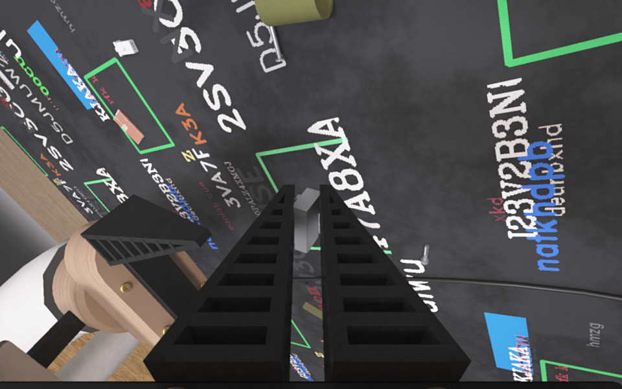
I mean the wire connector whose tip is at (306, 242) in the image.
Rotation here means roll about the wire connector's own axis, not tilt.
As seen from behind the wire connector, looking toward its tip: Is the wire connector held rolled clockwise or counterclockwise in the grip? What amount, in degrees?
Clockwise, 26 degrees

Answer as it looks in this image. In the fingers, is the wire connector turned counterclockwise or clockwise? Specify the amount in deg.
Clockwise, 26 degrees
